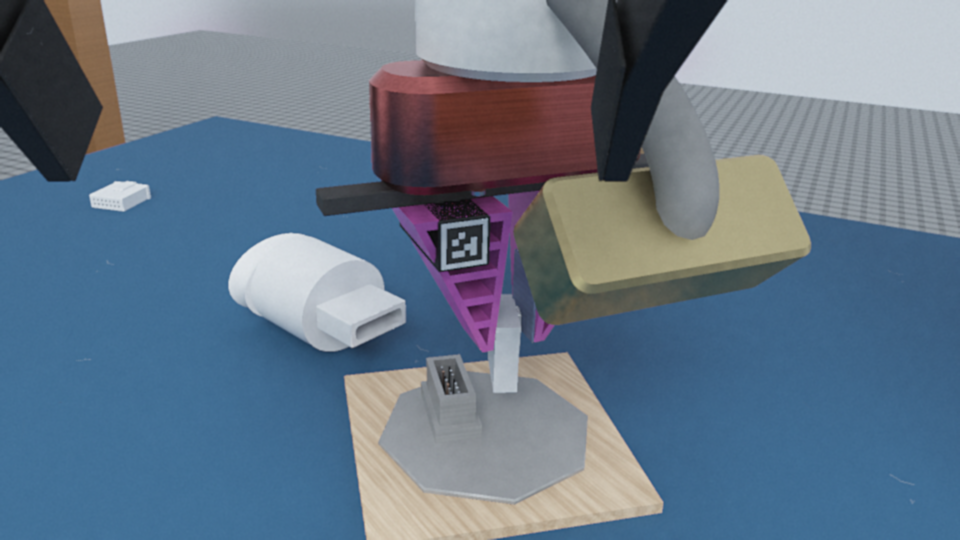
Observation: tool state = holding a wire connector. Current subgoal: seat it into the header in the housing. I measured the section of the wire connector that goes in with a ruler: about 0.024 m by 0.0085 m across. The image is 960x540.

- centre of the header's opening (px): (450, 375)
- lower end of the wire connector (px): (501, 374)
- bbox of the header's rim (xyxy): [433, 358, 468, 395]
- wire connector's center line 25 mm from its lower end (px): (504, 316)
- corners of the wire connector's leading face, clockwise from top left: (487, 358), (509, 357), (516, 392), (493, 393)
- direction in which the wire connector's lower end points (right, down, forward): [-0.02, 0.91, 0.42]
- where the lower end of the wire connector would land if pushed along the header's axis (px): (501, 379)
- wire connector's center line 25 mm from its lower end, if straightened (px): (504, 316)
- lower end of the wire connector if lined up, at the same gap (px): (450, 371)

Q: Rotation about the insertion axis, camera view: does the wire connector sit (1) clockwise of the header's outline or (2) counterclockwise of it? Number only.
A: 1

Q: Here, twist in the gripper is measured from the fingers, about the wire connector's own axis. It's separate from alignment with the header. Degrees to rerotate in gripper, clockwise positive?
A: -18°

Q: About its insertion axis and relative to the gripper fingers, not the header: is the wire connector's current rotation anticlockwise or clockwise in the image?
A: clockwise

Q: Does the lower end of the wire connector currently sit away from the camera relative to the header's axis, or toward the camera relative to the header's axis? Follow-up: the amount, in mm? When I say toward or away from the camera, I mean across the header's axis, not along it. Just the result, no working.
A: toward, 1.4 mm

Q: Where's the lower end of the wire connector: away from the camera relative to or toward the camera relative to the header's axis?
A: toward

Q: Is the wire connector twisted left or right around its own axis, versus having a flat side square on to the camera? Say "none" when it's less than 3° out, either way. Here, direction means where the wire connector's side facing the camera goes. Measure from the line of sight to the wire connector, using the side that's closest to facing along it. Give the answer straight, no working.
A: right

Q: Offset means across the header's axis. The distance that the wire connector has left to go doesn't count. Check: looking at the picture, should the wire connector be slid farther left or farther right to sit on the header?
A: Farther left
